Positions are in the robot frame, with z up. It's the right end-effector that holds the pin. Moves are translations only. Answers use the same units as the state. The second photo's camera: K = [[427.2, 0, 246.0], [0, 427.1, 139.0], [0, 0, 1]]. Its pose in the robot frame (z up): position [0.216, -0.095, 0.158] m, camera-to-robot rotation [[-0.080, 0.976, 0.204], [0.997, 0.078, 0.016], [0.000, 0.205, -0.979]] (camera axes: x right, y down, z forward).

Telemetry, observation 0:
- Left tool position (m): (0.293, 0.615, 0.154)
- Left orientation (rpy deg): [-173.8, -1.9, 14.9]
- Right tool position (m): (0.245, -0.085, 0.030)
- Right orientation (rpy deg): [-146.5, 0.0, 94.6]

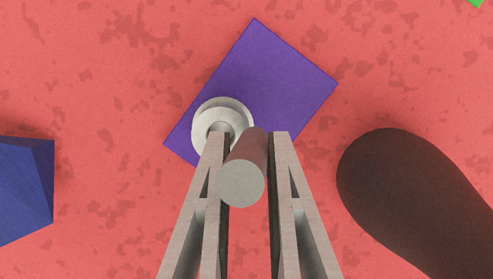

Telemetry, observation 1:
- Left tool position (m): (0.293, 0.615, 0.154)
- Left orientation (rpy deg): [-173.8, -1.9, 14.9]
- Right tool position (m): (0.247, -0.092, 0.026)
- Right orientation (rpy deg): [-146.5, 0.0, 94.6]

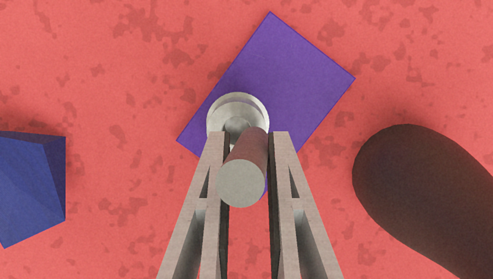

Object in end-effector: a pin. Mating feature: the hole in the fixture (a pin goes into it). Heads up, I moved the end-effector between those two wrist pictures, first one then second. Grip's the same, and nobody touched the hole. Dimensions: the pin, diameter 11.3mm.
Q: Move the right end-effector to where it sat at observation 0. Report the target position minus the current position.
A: (-0.002, 0.007, 0.004)

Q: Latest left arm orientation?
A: [-173.8, -1.9, 14.9]

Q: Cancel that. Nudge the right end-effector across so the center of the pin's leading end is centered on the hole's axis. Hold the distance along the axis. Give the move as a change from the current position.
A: (0.000, -0.007, 0.000)

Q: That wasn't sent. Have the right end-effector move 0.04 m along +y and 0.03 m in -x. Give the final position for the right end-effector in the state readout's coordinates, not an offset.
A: (0.217, -0.052, 0.026)
